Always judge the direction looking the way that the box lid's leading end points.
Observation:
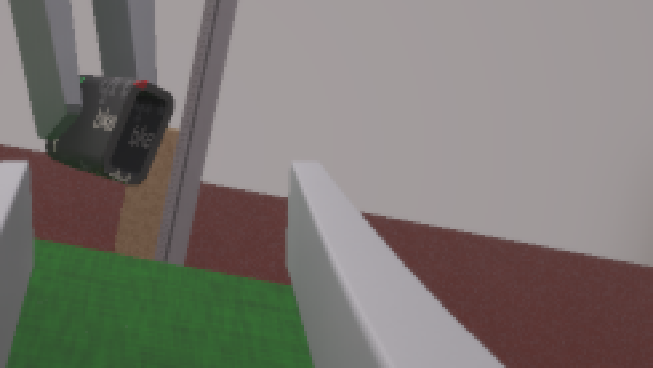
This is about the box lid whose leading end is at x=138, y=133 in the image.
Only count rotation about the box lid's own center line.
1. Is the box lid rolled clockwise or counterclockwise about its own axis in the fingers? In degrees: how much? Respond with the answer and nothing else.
counterclockwise, 17°
